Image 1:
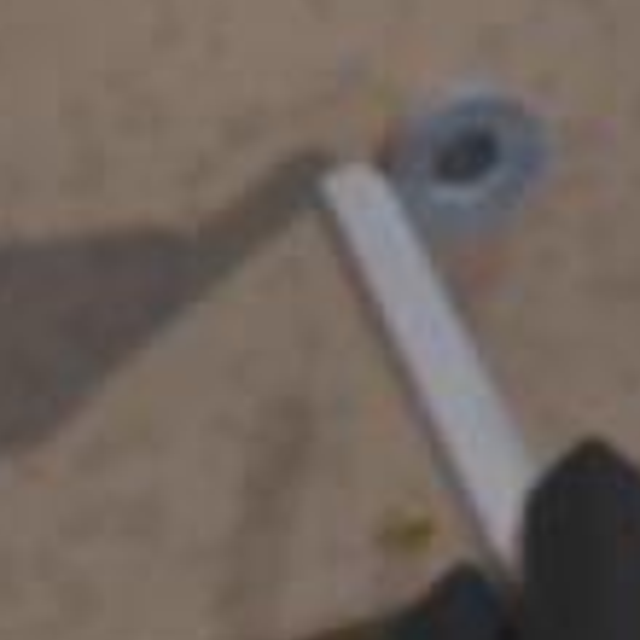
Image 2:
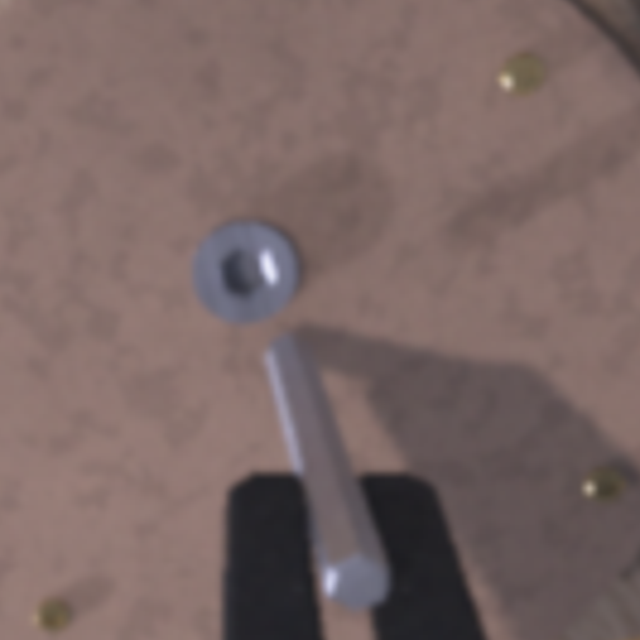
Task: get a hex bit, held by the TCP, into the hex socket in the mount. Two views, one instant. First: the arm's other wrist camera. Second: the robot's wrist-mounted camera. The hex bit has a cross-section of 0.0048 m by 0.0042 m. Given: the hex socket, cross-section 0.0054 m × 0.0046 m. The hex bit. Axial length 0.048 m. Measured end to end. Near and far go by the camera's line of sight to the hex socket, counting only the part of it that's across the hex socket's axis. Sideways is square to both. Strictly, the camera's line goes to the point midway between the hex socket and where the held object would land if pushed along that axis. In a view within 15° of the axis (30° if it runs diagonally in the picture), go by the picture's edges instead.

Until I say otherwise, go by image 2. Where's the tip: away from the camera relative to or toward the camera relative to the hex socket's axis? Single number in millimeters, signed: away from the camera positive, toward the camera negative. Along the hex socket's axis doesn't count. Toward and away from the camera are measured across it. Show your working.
Image 2: tip at (288, 351), hex socket at (244, 274)
Image 1: tip at (347, 191), hex socket at (469, 164)
Let g be the gap along the axis, d the offset away from image 2's camera, and s the offset to the right in image 2
s ≈ 2.7 mm
In image 2 it looks 8.8 mm out along the axis: 0.25 g + 0.97 d - 0.04 s = 8.8
In image 1 it looks -2.8 mm out along the axis: 0.71 g - 0.57 d + 0.41 s = -2.8
Solving: g = 1.5 mm, d = 8.8 mm
Answer: 8.8
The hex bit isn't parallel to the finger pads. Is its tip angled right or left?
Right
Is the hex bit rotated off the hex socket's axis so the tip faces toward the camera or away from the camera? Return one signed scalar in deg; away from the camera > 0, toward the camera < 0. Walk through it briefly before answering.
If it were straight, the hex bit would be seen about 18° from end-on
It's seen about 21° from end-on
Its back end leans 21 - 18 = 3° away from the camera, so its tip points toward the camera
Answer: -3
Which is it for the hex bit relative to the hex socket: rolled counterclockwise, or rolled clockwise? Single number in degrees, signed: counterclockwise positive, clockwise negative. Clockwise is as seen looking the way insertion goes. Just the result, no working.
-18
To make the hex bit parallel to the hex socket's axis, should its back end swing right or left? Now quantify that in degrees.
Left, 1°
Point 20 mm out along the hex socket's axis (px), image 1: (600, 369)
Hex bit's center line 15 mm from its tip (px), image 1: (424, 349)
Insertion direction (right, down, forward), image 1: [-0.40, -0.46, 0.79]
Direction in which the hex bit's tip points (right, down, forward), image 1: [-0.35, -0.46, 0.81]
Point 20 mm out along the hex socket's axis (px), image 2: (254, 329)
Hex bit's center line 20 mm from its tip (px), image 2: (311, 428)
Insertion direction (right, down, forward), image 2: [0.07, -0.33, 0.94]
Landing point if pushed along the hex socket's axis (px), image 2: (287, 347)
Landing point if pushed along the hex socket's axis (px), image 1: (338, 176)
